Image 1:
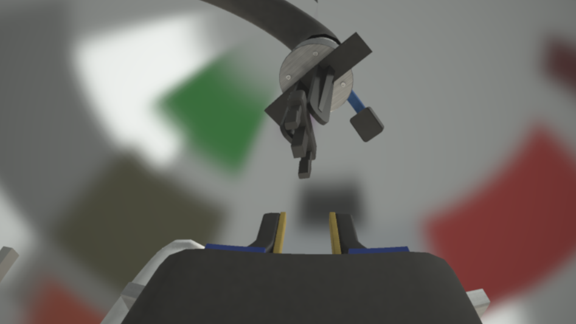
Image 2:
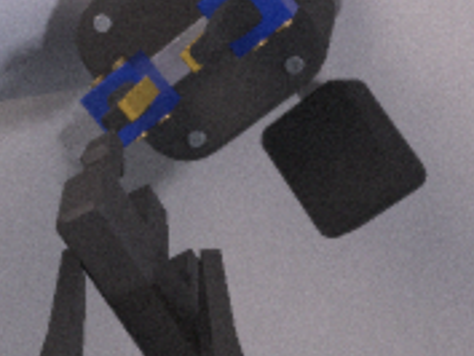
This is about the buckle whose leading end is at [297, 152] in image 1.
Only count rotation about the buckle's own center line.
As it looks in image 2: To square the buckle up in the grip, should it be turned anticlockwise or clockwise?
clockwise
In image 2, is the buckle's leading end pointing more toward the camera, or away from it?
away
